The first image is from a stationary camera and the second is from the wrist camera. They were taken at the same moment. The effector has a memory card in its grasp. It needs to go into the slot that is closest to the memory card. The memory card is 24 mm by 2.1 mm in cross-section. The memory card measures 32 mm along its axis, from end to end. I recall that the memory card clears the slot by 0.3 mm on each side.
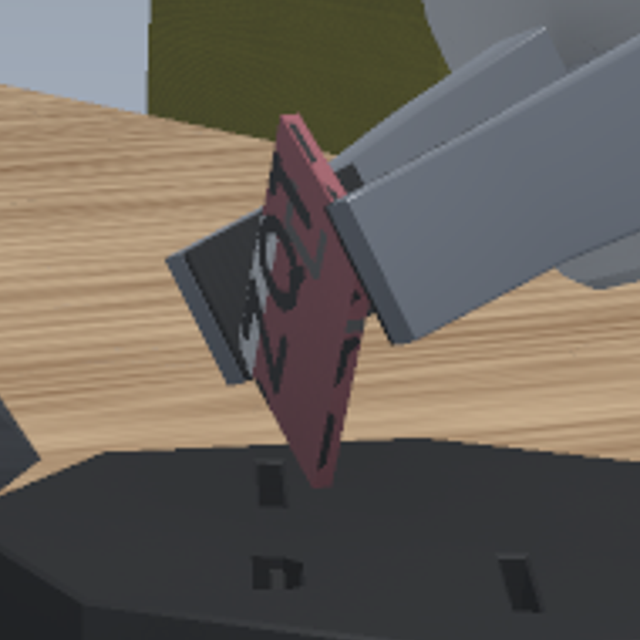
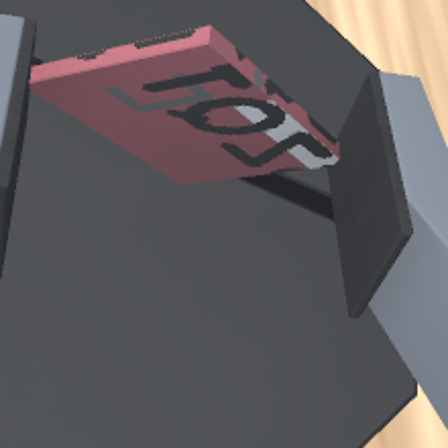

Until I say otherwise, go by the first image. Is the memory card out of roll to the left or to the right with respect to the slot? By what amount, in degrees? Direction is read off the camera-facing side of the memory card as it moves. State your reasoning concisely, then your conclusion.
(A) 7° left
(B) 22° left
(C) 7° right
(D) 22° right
Across its bottom, its midline runs from (273, 419) to (292, 416)
Matched to the slot, that would run from (273, 416) to (292, 419)
So it's rolled about 22° to the right
=> D
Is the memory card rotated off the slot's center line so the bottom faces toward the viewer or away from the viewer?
away
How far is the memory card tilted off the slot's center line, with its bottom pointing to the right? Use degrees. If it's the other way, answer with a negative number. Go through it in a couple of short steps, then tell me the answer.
Bottom at (283, 417)
30 mm back along its center line: (326, 195)
If it were straight, that would be at (294, 142)
The difference has a component of 33.5 px to the right
At about 9.58 px/mm, that's 33.5 / 9.58 = 3.5 mm
Its rear end leans asin(3.5 / 30) = 7° that way, so its bottom points to the left
=> -7
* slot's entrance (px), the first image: (271, 483)
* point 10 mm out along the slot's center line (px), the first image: (274, 392)
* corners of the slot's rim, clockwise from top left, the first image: (257, 460), (281, 460), (285, 507), (260, 506)
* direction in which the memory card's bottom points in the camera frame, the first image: [-0.06, 0.75, 0.66]
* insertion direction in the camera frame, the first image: [-0.01, 0.98, 0.22]
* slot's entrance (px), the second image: (264, 177)
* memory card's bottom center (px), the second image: (260, 168)
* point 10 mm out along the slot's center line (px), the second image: (263, 155)
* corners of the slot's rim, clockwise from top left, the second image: (189, 134), (351, 206), (344, 223), (180, 150)
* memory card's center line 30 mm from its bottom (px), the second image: (121, 64)
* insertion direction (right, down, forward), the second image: [0.08, 0.34, 0.94]
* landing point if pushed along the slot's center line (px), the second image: (261, 183)
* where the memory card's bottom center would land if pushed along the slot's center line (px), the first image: (280, 483)
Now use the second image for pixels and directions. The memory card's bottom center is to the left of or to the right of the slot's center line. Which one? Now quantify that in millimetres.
left, 0.5 mm
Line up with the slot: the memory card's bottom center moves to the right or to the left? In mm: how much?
right, 0.5 mm
